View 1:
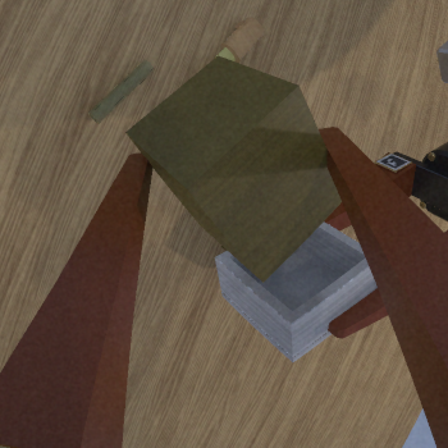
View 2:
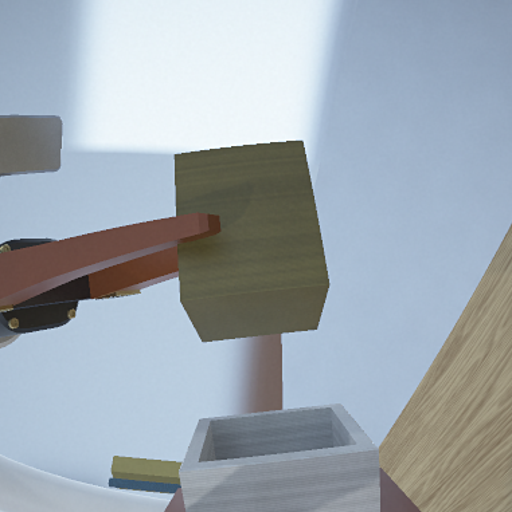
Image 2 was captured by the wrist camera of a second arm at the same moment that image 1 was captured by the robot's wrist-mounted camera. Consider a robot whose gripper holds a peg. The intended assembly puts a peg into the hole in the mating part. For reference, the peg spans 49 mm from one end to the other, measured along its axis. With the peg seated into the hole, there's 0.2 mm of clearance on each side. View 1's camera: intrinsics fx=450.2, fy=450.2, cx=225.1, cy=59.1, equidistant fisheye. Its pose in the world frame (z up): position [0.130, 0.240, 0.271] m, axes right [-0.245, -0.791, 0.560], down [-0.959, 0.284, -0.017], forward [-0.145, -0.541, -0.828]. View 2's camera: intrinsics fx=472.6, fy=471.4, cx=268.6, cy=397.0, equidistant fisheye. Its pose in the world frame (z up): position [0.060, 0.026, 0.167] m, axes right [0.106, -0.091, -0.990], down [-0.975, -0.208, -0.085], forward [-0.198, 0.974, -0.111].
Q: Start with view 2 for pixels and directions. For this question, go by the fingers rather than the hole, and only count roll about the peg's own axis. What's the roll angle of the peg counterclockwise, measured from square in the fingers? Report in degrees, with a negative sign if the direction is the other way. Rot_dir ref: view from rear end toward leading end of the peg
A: 33
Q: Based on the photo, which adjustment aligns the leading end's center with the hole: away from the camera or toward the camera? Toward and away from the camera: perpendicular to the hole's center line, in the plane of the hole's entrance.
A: toward
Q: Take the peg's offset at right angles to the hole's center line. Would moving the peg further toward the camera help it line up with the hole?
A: Yes
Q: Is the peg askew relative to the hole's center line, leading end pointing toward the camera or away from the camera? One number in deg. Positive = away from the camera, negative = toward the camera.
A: -22
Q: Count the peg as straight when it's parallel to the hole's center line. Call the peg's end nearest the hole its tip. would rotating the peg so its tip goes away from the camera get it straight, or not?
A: yes
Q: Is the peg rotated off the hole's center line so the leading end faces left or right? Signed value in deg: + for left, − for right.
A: 0
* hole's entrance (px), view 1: [297, 258]
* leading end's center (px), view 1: [269, 212]
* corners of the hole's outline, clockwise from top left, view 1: [229, 257], [300, 215], [367, 256], [292, 311]
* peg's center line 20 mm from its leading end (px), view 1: [246, 176]
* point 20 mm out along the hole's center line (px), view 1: [295, 220]
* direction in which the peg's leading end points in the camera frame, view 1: [0.42, 0.77, 0.48]
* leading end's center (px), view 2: [257, 316]
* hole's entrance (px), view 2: [273, 431]
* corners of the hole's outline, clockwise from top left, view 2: [210, 420], [330, 407], [357, 444], [198, 462]
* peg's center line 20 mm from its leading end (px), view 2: [250, 256]
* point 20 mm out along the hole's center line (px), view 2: [266, 360]
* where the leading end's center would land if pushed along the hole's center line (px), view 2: [268, 420]
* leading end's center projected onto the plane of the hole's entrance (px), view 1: [274, 274]
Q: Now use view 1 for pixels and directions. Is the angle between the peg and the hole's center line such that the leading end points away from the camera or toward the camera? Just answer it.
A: away
